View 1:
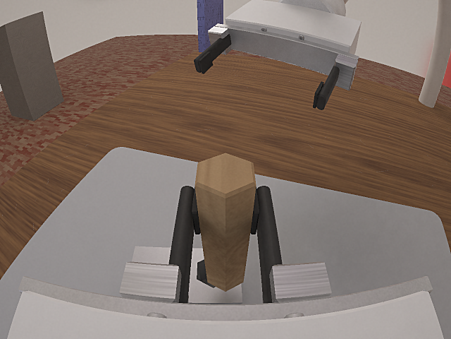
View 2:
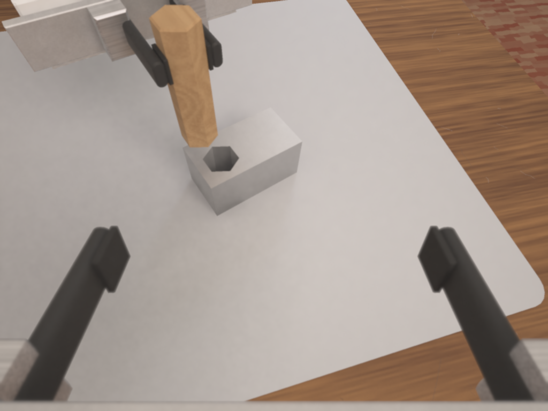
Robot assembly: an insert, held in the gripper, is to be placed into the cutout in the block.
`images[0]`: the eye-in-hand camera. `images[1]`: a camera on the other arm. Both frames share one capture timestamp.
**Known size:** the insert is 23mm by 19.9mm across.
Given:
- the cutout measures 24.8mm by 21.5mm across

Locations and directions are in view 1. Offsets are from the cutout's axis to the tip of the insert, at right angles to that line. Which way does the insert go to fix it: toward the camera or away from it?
Away from the camera, 10.8 mm.
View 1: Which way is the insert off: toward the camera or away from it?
Toward the camera, 10.8 mm.
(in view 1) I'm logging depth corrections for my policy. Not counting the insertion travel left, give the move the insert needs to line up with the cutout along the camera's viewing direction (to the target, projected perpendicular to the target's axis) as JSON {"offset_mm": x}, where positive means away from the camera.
{"offset_mm": 10.8}
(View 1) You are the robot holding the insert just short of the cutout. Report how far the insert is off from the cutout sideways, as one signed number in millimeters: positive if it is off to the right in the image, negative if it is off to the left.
+7.2 mm
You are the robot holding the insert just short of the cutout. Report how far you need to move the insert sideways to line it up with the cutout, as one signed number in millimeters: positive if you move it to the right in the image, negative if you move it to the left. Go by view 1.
-7.2 mm
